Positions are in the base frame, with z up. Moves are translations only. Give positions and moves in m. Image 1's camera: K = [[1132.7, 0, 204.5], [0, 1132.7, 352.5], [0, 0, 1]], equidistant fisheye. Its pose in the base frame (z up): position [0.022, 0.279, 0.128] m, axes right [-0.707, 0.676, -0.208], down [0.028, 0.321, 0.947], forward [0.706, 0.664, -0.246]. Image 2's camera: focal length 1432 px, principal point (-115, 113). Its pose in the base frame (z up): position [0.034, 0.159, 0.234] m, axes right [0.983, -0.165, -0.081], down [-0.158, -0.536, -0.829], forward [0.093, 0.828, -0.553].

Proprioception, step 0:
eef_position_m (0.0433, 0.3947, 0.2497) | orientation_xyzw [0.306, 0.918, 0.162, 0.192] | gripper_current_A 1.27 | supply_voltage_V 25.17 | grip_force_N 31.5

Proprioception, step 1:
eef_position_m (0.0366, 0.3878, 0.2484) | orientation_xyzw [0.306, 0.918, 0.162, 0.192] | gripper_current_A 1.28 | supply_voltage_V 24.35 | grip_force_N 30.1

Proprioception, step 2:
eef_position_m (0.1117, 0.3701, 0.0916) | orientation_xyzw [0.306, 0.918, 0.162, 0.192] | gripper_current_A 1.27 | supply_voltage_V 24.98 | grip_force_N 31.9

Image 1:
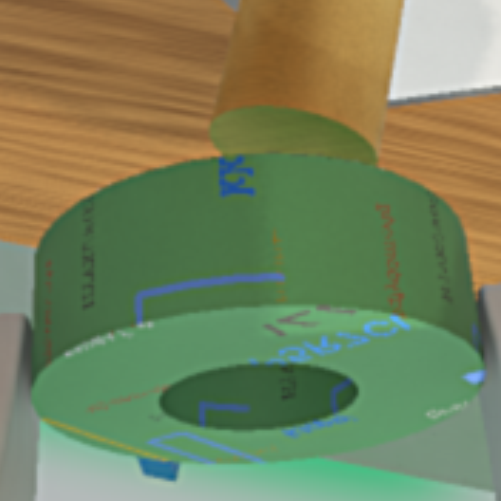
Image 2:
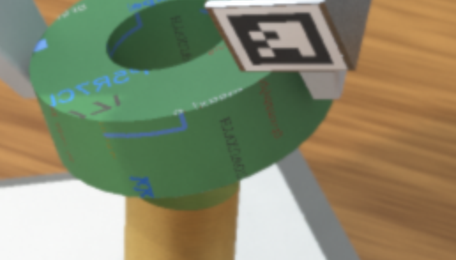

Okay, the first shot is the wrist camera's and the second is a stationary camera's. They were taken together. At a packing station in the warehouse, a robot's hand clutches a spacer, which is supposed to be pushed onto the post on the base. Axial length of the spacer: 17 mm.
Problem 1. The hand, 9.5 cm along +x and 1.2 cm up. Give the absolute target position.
(0.2067, 0.3701, 0.1036)

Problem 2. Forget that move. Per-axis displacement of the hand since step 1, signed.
(0.0751, -0.0177, -0.1568)

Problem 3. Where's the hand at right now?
(0.1117, 0.3701, 0.0916)

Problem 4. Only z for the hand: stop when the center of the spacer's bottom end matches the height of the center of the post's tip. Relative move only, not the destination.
(0.0000, 0.0000, -0.0174)
